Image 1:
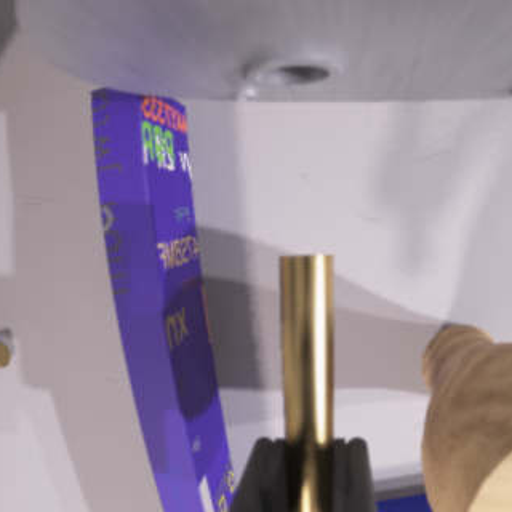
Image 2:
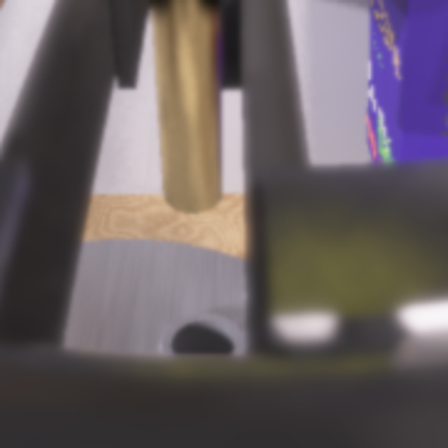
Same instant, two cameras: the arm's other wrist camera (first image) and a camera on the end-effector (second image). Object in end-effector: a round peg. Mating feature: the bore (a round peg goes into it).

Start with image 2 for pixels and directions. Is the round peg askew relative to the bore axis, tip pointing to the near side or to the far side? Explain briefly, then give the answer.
Tip at (192, 192)
30 mm back along its center line: (187, 60)
If it were straight, that would be at (178, 52)
The difference has a component of 8.2 px to the near side
At about 3.24 px/mm, that's 8.2 / 3.24 = 2.5 mm
Its tail end leans asin(2.5 / 30) = 5° that way, so its tip points to the far side
Final answer: Far side
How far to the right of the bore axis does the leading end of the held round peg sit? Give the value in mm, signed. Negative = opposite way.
+1.5
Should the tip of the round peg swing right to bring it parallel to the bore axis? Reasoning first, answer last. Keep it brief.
Tip at (192, 192)
30 mm back along its center line: (187, 60)
If it were straight, that would be at (178, 52)
The difference has a component of 8.5 px right
At about 6.34 px/mm, that's 8.5 / 6.34 = 1.3 mm
Its tail end leans asin(1.3 / 30) = 2° that way, so its tip points left
Final answer: Yes
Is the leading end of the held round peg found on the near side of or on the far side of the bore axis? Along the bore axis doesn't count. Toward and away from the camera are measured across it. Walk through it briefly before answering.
Image 2: tip at (192, 192), bore at (203, 343)
Image 1: tip at (306, 254), bore at (293, 76)
Let g be the gap along the axis, d the offset away from image 2's camera, and s the offset to the right in image 2
s ≈ 1.5 mm
In image 2 it looks 27.8 mm out along the axis: 0.6 g + 0.8 d - 0.01 s = 27.8
In image 1 it looks 34.8 mm out along the axis: 0.96 g + 0.27 d + 0.05 s = 34.8
Solving: g = 33.4 mm, d = 9.7 mm
Final answer: Far side
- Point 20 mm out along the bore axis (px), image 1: (299, 184)
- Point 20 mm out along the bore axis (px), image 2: (195, 280)
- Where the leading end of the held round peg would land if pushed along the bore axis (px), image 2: (206, 307)
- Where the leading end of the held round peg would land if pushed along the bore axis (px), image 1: (296, 89)
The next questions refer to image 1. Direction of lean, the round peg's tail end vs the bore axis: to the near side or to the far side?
Near side
